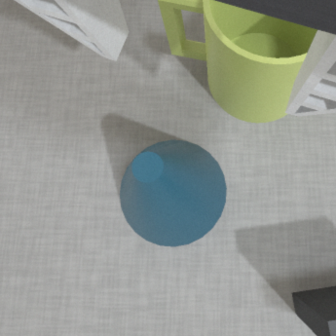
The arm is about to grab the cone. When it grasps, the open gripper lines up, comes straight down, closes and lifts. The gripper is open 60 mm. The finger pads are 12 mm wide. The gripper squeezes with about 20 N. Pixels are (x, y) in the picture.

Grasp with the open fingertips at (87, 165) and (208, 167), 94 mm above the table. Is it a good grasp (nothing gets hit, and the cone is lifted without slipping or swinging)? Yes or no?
Yes
